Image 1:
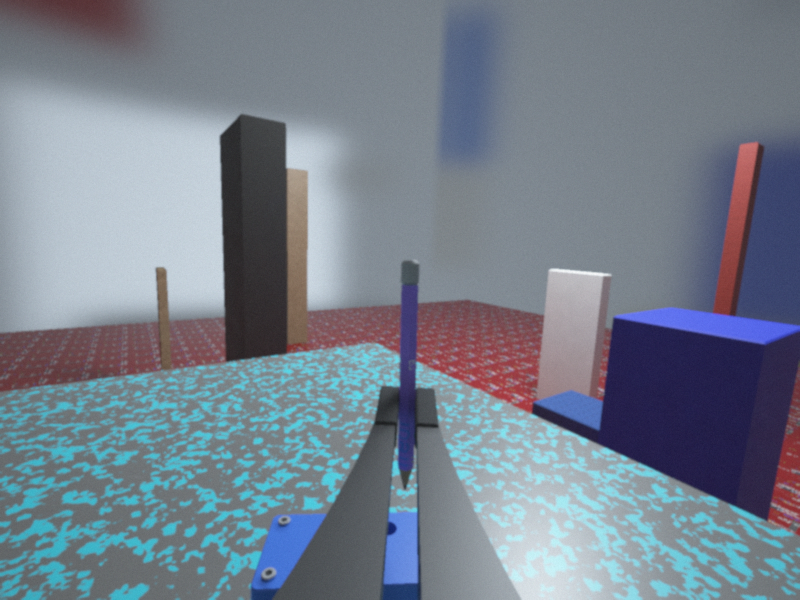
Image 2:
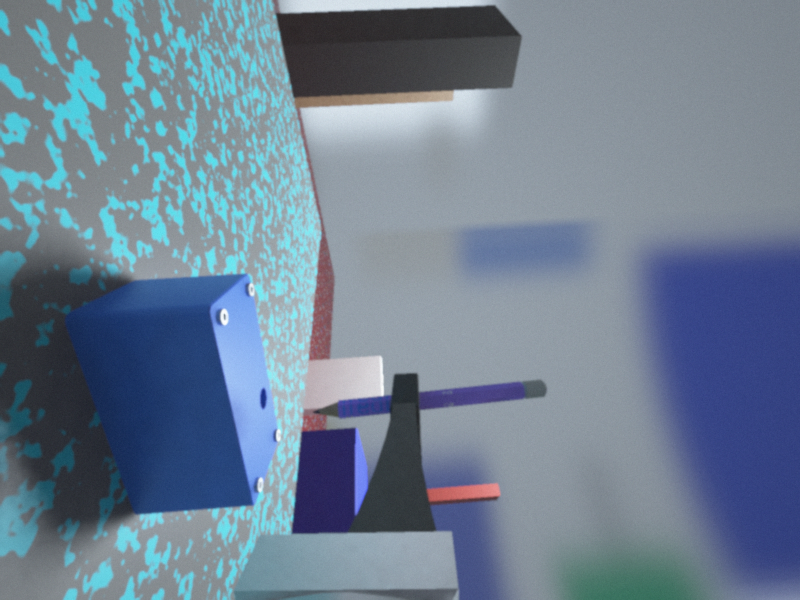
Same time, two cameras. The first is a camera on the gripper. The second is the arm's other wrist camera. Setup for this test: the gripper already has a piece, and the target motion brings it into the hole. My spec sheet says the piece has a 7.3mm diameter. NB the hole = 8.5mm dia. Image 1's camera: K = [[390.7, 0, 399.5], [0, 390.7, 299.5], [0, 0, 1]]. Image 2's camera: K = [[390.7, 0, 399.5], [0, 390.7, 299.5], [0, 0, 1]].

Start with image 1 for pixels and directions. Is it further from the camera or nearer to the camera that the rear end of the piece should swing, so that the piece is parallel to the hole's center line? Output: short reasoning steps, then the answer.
Leading end at (404, 489)
50 mm back along its center line: (407, 372)
If it were straight, that would be at (410, 374)
The difference has a component of 1.4 px further from the camera
At about 0.84 px/mm, that's 1.4 / 0.84 = 1.7 mm
Its rear end leans asin(1.7 / 50) = 2° that way, so its leading end points nearer to the camera
Answer: nearer
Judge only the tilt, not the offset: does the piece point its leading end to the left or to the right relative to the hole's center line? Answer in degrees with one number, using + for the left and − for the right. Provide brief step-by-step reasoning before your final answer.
Leading end at (404, 489)
50 mm back along its center line: (407, 372)
If it were straight, that would be at (410, 374)
The difference has a component of 2.5 px to the left
At about 2.51 px/mm, that's 2.5 / 2.51 = 1.0 mm
Its rear end leans asin(1.0 / 50) = 1° that way, so its leading end points to the right
Answer: -1
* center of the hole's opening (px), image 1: (386, 528)
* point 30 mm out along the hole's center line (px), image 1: (389, 463)
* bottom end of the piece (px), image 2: (313, 412)
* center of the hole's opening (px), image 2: (263, 398)
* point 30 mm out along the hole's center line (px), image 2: (339, 393)
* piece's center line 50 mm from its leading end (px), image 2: (437, 399)
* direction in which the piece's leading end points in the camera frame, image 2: [-0.99, 0.09, -0.06]
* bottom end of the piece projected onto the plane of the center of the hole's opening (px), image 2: (264, 415)
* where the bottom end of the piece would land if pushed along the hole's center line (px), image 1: (403, 530)
